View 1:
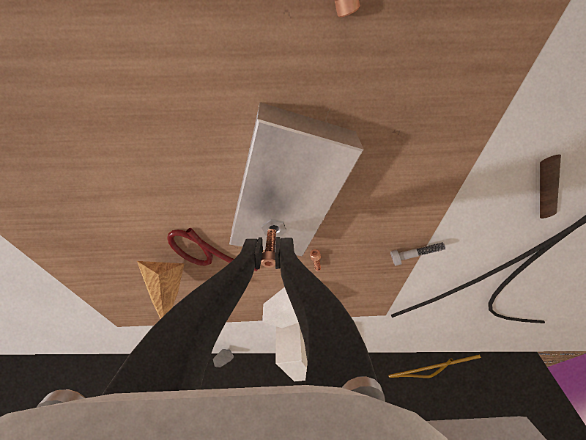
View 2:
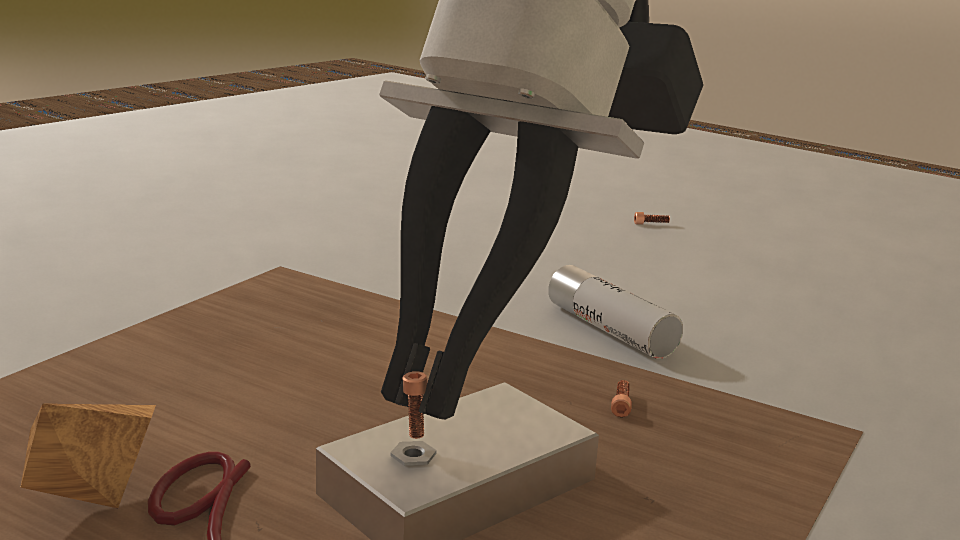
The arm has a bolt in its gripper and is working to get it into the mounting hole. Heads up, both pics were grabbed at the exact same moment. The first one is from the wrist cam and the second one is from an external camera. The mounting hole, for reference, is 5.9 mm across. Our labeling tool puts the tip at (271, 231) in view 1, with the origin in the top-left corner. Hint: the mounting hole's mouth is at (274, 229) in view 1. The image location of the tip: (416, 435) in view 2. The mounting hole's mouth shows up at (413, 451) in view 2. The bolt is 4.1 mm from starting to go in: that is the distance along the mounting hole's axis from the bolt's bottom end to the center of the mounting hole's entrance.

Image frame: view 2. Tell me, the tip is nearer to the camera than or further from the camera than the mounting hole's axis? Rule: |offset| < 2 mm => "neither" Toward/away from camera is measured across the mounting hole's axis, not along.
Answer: further
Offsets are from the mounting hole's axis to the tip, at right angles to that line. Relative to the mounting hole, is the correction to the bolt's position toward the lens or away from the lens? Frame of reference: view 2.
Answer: Toward the lens
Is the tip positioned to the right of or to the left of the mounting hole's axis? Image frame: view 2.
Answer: right
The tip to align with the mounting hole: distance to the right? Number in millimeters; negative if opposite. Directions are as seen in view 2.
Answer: -0.9
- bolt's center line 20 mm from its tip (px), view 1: (268, 262)
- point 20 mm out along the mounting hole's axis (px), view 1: (273, 258)
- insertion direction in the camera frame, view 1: [-0.04, -0.71, 0.70]
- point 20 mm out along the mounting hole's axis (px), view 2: (415, 395)
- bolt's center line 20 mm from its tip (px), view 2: (414, 378)
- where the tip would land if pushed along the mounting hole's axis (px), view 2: (416, 446)
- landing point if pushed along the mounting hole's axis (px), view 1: (272, 226)
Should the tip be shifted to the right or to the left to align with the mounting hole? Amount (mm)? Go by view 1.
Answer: right, 1.2 mm
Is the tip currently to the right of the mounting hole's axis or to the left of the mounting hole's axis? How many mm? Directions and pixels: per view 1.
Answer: left, 1.2 mm
